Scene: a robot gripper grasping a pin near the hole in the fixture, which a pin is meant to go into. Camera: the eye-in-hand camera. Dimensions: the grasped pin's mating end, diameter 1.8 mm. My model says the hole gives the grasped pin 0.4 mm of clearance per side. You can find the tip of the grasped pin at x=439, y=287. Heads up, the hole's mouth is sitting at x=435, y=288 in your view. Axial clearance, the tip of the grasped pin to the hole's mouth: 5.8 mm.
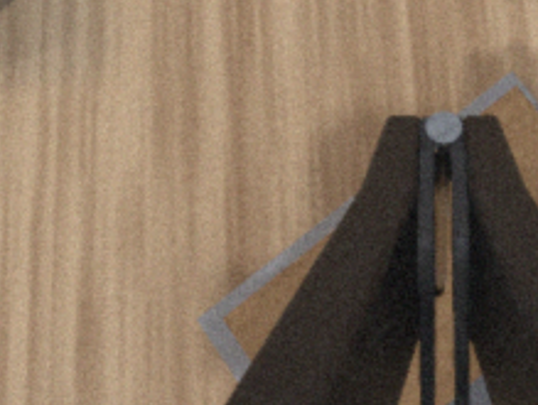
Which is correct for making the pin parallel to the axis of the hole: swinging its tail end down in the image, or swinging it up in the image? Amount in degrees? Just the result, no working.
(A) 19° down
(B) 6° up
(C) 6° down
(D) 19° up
A

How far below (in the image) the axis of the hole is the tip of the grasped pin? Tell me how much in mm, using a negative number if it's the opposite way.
0

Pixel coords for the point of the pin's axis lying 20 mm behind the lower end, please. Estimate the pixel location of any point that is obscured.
x=441, y=221

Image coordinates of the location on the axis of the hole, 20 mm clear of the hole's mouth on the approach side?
x=439, y=275

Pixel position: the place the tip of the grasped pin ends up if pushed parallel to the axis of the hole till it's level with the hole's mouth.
x=438, y=291

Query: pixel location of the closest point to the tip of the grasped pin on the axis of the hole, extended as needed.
x=436, y=284
